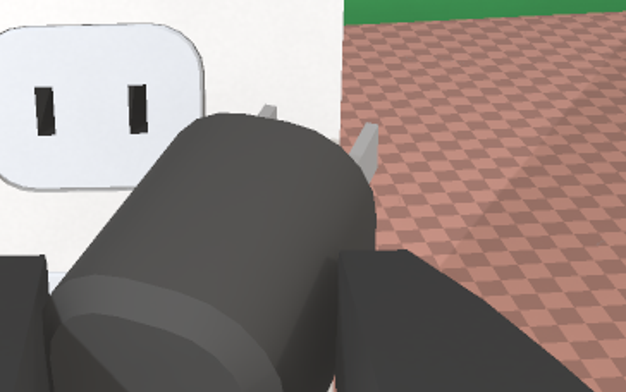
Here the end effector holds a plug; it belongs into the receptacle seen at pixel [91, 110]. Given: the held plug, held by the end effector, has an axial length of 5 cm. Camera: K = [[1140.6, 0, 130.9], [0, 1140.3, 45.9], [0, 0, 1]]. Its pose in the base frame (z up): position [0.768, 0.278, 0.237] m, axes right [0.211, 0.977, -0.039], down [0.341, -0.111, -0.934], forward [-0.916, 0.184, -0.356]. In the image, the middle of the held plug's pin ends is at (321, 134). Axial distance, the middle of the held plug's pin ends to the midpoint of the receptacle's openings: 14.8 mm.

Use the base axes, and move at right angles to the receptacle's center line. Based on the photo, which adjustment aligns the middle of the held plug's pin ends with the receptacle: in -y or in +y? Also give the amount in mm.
-y, 29 mm

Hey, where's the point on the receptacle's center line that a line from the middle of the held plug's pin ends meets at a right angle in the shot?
(83, 158)

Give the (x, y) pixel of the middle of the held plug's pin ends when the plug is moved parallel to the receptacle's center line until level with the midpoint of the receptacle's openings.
(308, 87)

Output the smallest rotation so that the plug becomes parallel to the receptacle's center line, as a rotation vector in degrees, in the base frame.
[-2, -7, 24]

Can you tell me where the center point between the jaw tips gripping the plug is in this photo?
(192, 316)

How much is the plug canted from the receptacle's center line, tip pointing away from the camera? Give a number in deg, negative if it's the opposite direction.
-7.0

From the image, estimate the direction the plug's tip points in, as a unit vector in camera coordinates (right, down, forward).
[0.44, -0.45, 0.78]

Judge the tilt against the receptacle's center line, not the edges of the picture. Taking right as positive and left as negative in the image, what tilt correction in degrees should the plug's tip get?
-24.2°

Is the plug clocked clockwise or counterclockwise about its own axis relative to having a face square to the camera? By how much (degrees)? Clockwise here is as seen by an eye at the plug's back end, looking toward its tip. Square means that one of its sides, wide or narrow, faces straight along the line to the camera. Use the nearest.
Counterclockwise, 25.0°

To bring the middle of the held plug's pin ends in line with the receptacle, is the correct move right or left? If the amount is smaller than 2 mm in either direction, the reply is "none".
Left

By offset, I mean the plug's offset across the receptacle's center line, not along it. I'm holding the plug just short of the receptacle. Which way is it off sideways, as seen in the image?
Right.

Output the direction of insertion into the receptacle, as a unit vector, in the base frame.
[-0.97, 0.25, 0.00]

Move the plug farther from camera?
Yes

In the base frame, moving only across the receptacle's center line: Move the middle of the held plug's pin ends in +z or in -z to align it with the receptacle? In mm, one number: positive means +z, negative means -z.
-3

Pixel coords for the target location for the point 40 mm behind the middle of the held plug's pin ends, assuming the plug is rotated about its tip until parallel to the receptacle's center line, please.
(374, 326)

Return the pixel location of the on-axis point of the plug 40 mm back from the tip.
(193, 347)

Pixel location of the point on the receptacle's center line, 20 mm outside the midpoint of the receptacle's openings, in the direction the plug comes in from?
(79, 178)

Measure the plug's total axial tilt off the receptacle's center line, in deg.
25.1°
